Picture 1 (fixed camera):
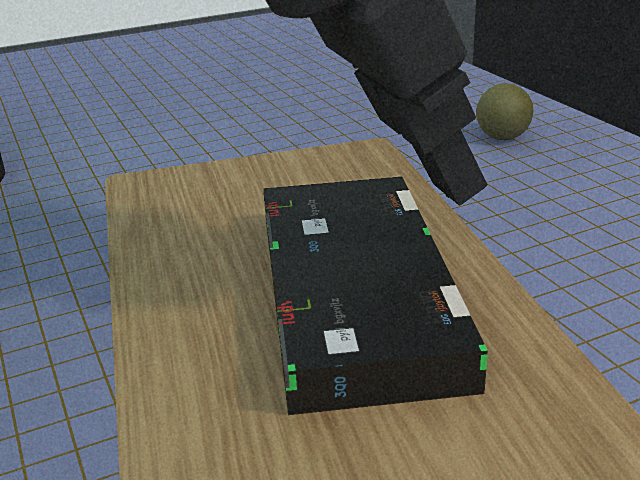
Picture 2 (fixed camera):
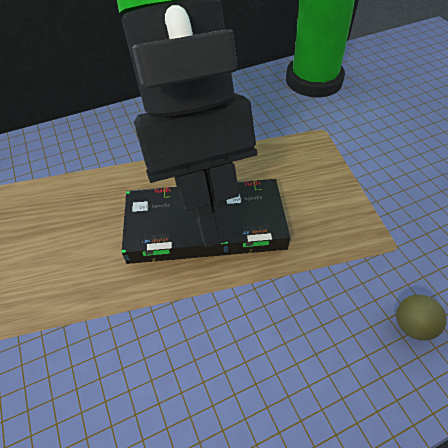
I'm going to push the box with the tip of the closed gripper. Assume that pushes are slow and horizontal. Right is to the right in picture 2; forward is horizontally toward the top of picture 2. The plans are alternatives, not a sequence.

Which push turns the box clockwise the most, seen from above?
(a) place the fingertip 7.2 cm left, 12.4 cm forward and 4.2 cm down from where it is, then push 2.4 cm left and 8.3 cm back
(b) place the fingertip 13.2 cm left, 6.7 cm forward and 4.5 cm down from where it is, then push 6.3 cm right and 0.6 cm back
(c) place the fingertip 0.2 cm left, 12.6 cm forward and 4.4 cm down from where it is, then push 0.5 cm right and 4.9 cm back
(c)

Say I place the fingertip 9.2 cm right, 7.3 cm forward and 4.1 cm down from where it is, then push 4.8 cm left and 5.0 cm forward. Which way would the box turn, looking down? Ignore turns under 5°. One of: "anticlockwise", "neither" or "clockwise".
anticlockwise

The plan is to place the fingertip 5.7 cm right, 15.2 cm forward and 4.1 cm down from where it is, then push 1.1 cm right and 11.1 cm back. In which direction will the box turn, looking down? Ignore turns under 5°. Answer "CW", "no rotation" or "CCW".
CW

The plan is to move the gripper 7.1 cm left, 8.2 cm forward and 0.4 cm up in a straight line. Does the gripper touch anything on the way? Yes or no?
No

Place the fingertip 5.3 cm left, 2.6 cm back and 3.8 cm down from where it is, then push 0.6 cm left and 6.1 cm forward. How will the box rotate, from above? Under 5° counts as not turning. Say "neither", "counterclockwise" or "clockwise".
clockwise

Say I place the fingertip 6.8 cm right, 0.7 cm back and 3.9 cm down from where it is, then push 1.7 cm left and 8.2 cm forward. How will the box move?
It slides, and turns counterclockwise by about 35° (seen from above).

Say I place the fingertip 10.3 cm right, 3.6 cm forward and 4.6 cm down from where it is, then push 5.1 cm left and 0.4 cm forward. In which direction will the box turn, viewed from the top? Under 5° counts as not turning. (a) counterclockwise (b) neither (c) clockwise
b

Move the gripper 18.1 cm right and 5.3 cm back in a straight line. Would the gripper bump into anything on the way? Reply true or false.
false

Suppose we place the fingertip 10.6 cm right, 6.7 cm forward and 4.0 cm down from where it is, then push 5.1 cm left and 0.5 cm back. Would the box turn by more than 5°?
No.

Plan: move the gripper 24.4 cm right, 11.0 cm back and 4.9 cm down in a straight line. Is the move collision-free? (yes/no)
no
